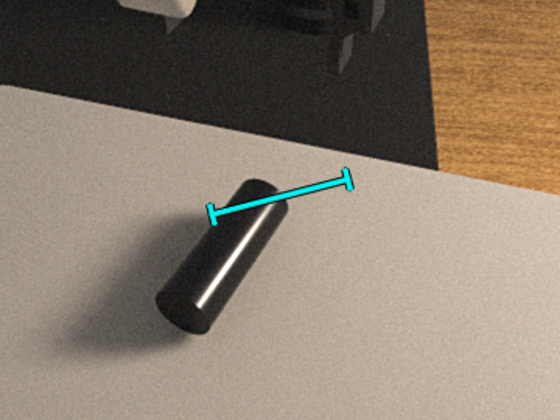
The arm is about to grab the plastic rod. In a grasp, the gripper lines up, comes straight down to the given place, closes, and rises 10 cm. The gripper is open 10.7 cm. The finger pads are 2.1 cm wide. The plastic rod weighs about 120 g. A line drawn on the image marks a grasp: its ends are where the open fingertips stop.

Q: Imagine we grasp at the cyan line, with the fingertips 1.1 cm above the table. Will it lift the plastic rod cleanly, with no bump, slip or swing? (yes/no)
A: no
